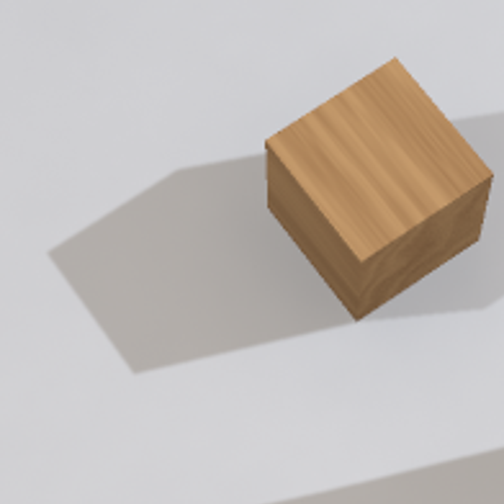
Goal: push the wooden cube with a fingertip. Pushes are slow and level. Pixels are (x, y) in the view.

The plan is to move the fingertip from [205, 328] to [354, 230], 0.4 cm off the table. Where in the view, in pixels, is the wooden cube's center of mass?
[375, 191]

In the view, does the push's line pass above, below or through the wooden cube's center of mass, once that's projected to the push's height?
Through it

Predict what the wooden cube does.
It slides along with almost no turn.
